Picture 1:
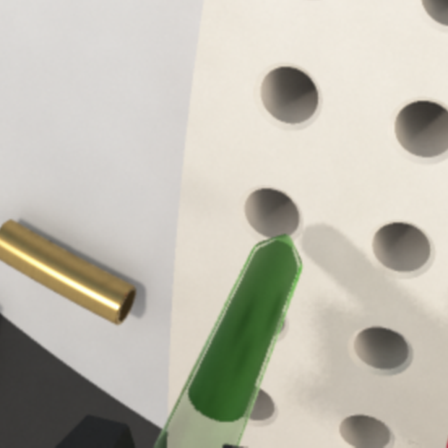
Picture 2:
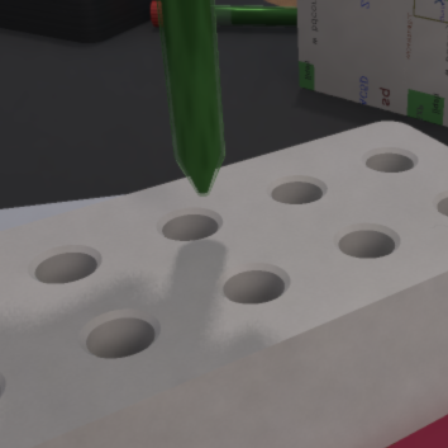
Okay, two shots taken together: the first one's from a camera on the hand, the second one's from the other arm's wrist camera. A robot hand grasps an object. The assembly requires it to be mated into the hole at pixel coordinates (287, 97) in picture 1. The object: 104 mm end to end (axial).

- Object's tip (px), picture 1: [285, 239]
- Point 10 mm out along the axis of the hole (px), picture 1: [274, 111]
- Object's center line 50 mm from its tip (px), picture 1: [227, 374]
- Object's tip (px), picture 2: [203, 193]
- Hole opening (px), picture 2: [296, 189]
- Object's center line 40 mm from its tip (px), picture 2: [188, 26]
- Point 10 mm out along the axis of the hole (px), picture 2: [295, 155]
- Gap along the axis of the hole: 10.9 mm
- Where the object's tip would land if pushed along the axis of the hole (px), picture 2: [207, 233]
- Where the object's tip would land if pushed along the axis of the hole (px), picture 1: [298, 218]
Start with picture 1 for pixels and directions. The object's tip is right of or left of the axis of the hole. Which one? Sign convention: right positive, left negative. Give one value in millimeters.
+0.3
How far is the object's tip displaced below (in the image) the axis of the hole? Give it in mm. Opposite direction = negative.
+30.8
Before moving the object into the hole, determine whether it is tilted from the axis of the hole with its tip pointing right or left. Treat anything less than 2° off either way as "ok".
Left
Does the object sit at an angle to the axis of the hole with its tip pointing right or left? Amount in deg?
Left, 4°
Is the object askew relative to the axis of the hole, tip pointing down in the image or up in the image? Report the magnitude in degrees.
Up, 1°
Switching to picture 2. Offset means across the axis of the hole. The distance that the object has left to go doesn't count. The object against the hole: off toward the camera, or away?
toward the camera
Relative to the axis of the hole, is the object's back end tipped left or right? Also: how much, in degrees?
Right, 1°
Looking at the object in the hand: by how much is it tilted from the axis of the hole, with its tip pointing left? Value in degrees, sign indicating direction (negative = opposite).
+1
